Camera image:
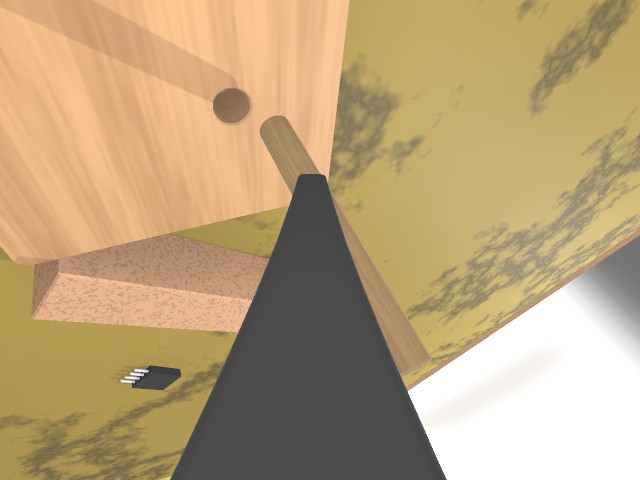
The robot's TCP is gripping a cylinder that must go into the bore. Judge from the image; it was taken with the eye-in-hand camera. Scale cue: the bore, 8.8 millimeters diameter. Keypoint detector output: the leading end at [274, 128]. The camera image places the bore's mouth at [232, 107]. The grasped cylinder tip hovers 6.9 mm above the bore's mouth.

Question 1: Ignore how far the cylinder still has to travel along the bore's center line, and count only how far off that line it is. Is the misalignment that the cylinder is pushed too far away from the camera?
Yes
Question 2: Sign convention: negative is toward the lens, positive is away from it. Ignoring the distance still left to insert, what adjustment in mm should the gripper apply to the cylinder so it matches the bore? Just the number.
-5.8
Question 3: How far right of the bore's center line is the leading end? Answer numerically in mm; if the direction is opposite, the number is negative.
6.3
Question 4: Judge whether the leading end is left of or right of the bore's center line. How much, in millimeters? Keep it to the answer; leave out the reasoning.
right, 6.3 mm
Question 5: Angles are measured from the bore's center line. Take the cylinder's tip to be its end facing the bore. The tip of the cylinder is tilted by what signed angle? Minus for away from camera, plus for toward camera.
+8°
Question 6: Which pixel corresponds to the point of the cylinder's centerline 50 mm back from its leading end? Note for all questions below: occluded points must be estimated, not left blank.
[379, 313]
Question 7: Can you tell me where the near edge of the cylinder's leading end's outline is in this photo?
[269, 117]
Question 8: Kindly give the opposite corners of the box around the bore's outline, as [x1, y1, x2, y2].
[213, 89, 250, 124]
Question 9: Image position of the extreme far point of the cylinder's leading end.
[279, 138]
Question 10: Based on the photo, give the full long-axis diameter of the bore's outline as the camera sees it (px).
38 px
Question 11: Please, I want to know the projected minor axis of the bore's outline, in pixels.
34 px
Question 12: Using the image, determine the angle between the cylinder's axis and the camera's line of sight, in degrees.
45°
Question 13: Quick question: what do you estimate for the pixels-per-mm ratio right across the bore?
4.3
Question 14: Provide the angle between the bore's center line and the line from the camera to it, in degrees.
31°
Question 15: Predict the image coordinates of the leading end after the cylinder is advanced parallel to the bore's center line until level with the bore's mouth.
[265, 113]
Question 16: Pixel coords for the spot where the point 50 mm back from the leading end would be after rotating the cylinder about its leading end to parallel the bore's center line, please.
[375, 298]
